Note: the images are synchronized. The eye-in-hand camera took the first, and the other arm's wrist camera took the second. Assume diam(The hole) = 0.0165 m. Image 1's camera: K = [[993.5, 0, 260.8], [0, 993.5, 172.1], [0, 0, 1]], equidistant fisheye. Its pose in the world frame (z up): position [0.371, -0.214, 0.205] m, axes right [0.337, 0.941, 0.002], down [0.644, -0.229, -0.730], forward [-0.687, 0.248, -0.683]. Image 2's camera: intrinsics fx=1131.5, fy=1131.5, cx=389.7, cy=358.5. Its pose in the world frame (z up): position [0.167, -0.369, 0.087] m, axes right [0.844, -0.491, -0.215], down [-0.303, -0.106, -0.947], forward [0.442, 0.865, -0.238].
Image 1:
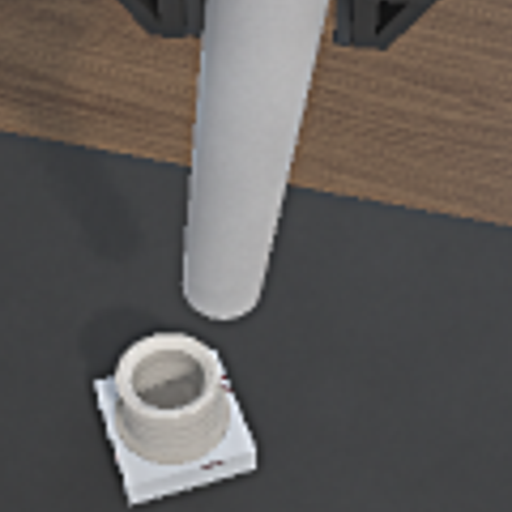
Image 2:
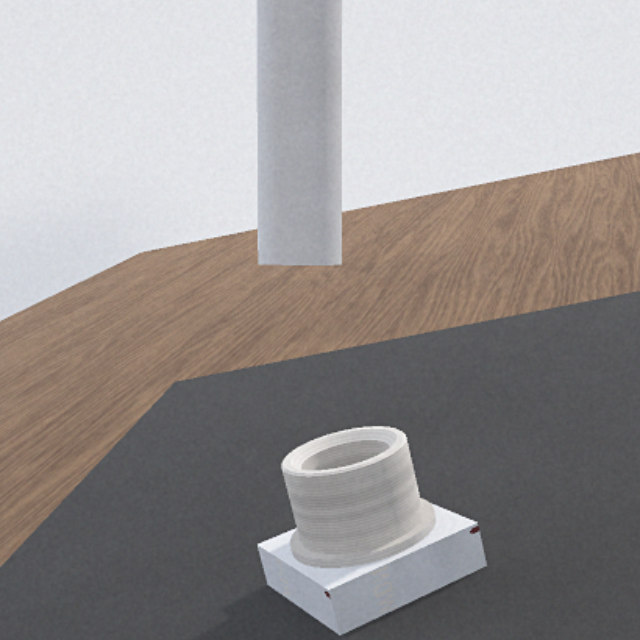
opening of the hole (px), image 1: [167, 374]
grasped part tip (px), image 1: [221, 283]
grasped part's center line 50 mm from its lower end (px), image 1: [245, 136]
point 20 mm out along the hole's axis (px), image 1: [160, 318]
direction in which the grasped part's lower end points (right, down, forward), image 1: [-0.10, 0.54, 0.84]
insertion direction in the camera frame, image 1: [0.00, 0.73, 0.68]
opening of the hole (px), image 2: [343, 448]
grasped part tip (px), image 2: [299, 264]
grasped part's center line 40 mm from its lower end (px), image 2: [299, 42]
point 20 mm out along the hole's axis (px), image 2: [317, 343]
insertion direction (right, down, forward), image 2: [0.22, 0.95, 0.24]
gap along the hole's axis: 32.5 mm
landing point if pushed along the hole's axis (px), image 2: [339, 428]
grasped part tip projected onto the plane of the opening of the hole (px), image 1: [226, 379]
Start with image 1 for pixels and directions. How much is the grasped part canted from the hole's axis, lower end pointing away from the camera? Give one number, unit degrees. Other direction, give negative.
15
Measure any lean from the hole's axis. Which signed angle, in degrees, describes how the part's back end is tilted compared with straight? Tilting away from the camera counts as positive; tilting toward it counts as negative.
-15°
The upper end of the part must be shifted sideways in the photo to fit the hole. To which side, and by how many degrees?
Left, 4°
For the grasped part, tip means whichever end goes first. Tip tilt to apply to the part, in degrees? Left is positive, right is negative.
-4°
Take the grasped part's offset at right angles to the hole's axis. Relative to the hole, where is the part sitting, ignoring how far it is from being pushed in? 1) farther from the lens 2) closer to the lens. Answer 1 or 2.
2
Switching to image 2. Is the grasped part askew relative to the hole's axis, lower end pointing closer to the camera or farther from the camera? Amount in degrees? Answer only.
closer, 7 deg
